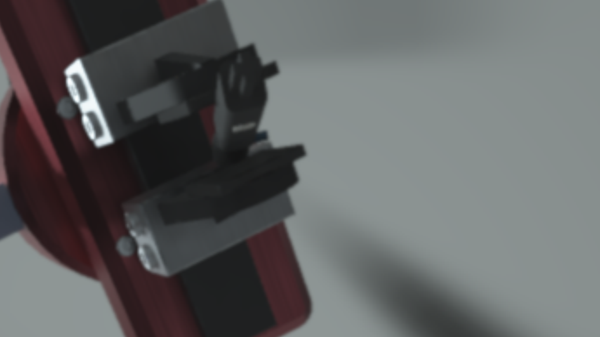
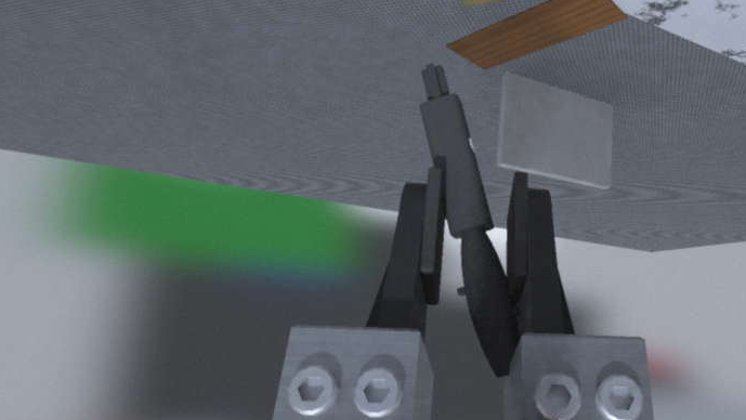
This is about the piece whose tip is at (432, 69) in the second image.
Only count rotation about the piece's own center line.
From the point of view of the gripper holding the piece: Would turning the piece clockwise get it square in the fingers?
Yes

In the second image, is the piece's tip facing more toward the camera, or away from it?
Away
